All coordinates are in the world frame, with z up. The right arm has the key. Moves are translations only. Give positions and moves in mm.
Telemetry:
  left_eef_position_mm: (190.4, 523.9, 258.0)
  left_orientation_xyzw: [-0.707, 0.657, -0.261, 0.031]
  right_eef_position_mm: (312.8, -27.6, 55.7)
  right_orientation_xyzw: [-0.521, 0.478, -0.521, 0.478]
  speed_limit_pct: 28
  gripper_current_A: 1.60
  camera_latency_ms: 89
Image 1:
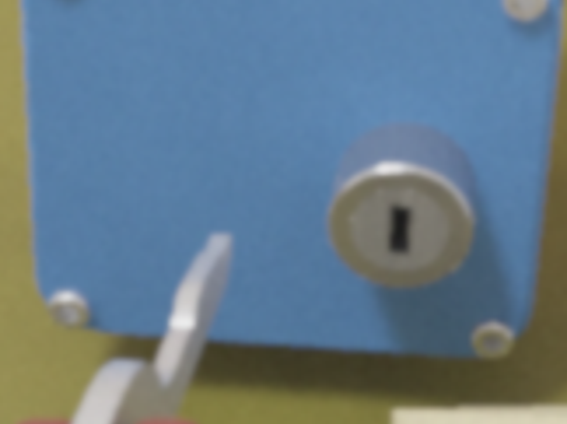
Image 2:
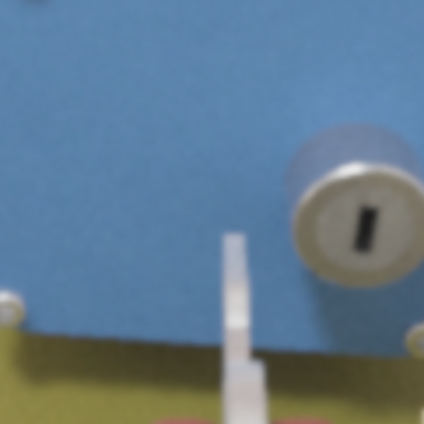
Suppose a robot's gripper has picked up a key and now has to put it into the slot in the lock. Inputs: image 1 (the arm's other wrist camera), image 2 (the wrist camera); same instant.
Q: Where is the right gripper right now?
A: (312.8, -27.6, 55.7)
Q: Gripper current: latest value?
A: 1.60 A
